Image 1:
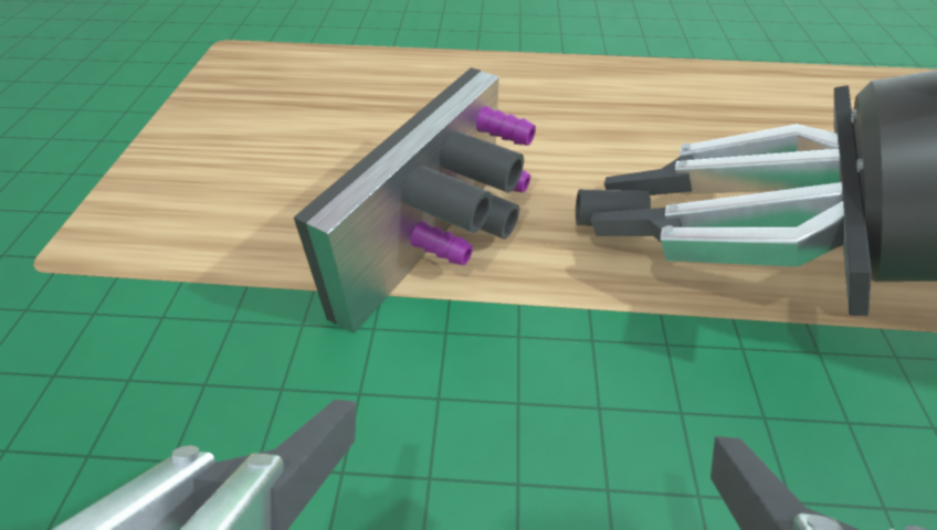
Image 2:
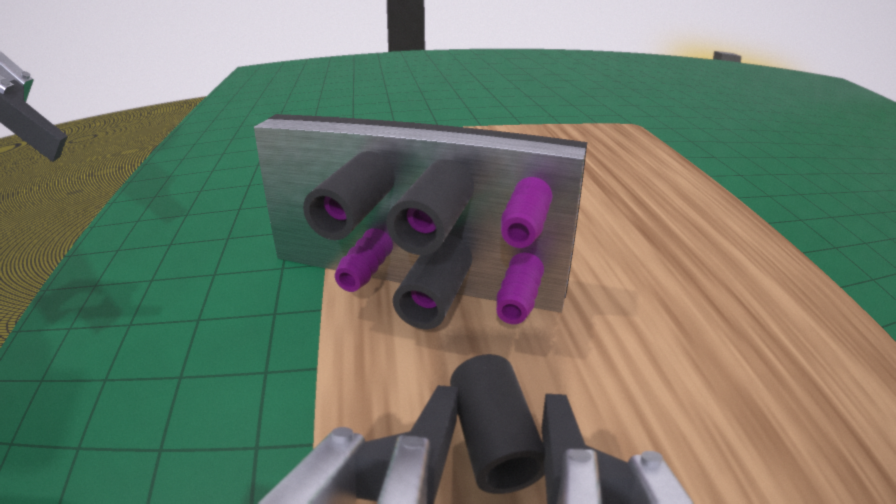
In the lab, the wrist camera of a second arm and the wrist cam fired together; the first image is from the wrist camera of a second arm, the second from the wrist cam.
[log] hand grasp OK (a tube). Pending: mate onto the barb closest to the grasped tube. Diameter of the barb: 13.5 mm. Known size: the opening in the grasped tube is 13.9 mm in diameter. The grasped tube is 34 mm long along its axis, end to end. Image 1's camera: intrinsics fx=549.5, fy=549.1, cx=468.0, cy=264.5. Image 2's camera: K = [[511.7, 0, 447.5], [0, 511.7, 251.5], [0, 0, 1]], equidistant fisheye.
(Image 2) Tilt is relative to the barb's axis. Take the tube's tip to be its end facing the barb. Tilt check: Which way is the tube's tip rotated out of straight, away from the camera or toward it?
The tip is rotated 6° away from the camera.
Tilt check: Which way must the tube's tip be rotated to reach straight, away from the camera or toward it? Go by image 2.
The tip must be rotated 6° toward the camera.
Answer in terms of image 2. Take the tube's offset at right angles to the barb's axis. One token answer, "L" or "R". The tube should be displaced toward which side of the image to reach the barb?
R
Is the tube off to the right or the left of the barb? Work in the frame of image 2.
It's off to the left.
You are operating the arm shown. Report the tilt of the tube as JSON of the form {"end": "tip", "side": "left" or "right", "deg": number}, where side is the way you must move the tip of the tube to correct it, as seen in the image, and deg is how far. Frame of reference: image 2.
{"end": "tip", "side": "right", "deg": 28}
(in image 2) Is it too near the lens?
No
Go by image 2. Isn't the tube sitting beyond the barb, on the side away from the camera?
Yes
